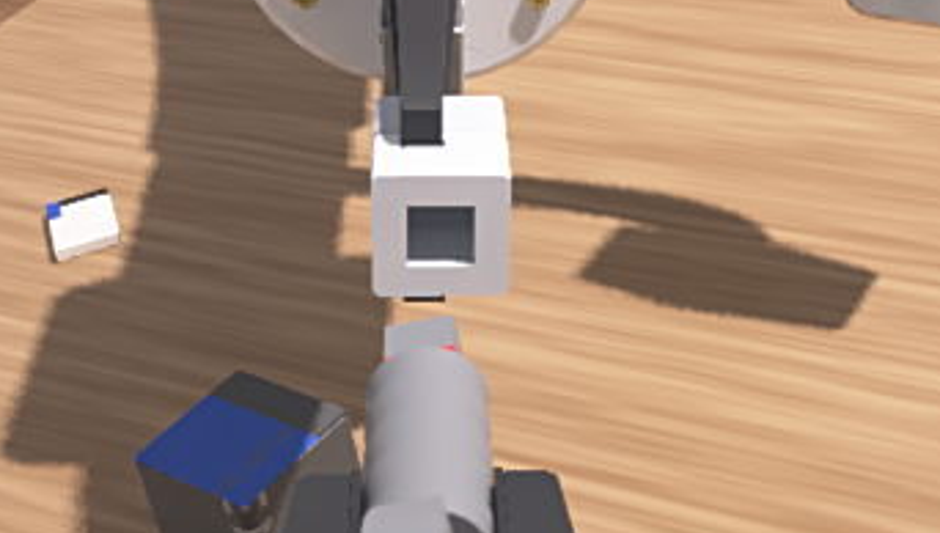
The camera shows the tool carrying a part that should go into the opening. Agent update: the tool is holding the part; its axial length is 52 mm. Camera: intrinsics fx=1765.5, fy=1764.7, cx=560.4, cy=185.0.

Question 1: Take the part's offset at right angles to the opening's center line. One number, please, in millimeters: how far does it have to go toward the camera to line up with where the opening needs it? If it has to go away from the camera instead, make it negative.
+3.7 mm

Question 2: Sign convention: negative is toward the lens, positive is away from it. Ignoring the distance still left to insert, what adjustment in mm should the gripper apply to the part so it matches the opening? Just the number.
-3.7

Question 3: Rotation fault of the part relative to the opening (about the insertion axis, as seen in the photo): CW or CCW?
CCW

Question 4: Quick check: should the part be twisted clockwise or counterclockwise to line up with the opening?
clockwise

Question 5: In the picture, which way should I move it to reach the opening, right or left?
right
